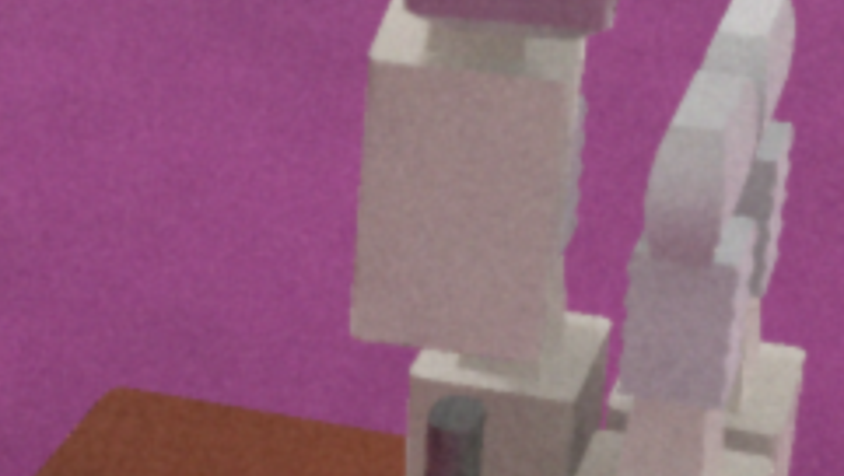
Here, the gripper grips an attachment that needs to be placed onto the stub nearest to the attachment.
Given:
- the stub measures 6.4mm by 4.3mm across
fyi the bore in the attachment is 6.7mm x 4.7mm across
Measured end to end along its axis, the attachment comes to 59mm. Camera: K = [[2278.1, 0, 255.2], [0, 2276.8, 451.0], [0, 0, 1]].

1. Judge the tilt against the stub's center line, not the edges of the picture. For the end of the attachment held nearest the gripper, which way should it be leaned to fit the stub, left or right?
left
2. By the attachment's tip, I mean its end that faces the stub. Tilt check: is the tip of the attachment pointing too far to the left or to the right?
left
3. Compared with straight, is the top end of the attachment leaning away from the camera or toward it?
Toward
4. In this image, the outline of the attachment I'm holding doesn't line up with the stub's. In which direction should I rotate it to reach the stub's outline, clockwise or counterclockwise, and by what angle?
Clockwise, 8°.
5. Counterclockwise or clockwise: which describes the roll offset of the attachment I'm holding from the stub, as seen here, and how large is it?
Counterclockwise, 8°.
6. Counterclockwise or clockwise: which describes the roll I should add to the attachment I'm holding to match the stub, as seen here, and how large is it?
Clockwise, 8°.
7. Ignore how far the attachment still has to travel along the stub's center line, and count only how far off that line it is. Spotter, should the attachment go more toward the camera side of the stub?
Yes
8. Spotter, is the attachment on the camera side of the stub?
No
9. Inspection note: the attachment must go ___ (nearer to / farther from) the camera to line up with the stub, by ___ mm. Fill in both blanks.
Nearer to, 1.2 mm
